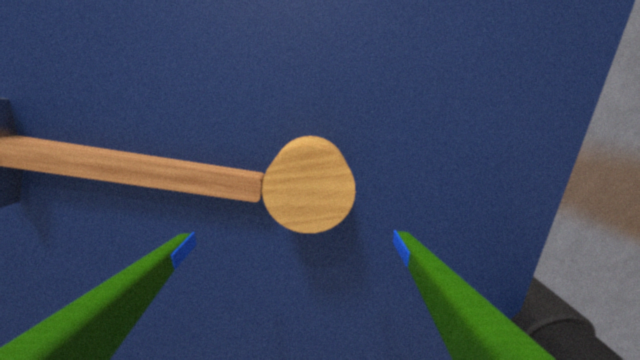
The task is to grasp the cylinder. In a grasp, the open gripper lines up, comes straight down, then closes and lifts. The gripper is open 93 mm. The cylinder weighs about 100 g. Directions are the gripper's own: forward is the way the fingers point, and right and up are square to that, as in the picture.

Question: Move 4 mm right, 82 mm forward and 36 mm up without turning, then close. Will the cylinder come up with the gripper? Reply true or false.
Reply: false
